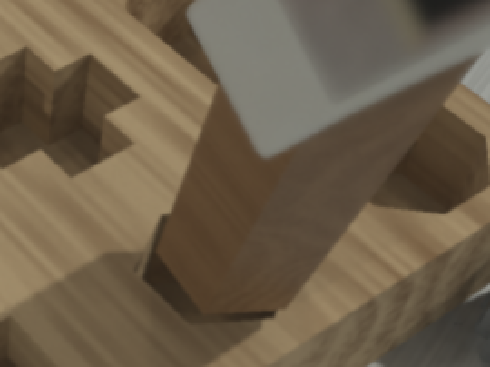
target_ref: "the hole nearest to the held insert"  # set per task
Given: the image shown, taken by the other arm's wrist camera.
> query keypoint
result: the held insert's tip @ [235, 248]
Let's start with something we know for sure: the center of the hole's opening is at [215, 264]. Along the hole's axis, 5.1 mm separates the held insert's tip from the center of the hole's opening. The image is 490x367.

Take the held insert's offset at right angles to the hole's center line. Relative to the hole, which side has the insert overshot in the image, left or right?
Right
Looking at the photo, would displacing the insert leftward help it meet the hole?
Yes
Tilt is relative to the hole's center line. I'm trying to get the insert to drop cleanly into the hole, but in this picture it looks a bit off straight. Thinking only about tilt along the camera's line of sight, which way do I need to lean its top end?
Away from the camera
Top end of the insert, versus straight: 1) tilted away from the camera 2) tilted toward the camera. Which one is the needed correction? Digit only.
1
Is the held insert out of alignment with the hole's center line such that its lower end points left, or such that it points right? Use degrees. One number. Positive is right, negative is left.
-5
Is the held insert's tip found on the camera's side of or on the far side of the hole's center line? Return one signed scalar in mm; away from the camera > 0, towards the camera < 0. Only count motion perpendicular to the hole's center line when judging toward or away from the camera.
-0.1
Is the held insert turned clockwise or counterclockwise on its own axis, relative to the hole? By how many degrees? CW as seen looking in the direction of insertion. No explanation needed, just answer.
2° clockwise
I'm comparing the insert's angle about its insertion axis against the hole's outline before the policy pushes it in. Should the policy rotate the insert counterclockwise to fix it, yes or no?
Yes.
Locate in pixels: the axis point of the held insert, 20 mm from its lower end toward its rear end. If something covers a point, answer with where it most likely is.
[263, 195]
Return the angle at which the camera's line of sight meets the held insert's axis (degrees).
24
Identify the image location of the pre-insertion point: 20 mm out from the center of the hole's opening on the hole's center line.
[241, 176]
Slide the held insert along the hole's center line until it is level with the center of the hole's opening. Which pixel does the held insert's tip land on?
[228, 268]
